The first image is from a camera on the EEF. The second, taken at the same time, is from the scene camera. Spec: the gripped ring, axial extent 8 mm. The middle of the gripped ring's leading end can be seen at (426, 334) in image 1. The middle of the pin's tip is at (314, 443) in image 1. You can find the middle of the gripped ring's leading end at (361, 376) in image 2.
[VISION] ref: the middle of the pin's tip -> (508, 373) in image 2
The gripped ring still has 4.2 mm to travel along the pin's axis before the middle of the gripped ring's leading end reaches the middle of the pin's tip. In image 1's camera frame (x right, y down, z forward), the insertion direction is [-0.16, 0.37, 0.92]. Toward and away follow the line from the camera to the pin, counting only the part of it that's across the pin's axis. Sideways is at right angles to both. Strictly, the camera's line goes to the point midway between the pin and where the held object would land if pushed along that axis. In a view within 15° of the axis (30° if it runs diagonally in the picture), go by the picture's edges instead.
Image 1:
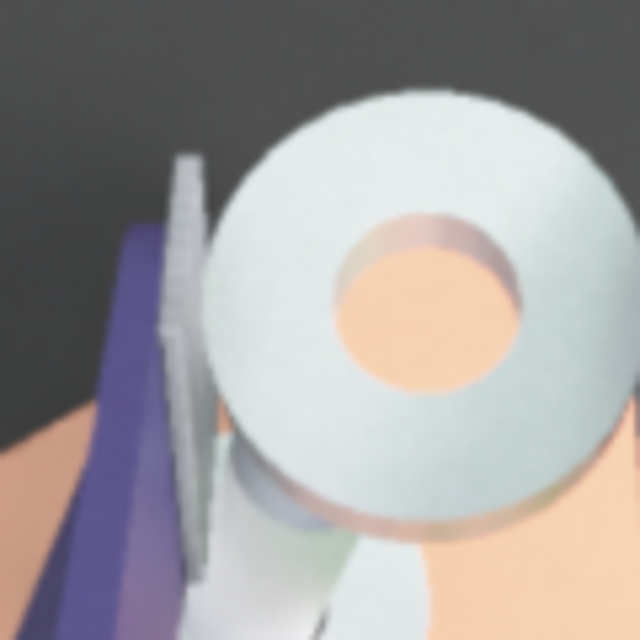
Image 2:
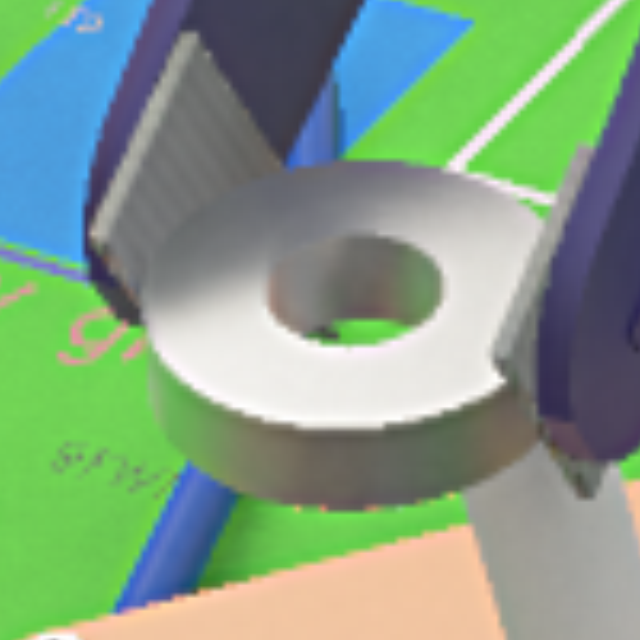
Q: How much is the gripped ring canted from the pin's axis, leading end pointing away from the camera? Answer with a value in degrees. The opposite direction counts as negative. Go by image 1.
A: 8
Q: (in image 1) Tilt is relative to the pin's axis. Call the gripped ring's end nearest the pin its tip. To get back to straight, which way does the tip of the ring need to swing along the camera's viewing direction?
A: Toward the camera
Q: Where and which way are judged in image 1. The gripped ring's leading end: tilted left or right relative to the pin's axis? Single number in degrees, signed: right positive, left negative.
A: 7
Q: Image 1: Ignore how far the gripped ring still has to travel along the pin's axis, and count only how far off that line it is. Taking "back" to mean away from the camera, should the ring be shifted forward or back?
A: forward
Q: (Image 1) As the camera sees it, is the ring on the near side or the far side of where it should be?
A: the far side
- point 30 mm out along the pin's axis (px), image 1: (378, 278)
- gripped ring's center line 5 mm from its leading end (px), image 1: (426, 313)
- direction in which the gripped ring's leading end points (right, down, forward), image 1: [0.00, 0.30, 0.95]
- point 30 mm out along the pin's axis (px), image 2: (408, 36)
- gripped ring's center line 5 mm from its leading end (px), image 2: (357, 320)
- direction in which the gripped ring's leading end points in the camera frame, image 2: [0.07, 0.86, 0.51]
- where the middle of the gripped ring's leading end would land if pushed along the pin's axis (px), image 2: (375, 422)
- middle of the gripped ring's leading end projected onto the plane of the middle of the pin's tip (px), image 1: (416, 356)
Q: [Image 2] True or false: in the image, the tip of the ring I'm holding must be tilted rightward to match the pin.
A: True
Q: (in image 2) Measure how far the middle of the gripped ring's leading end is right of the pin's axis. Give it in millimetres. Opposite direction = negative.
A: -10
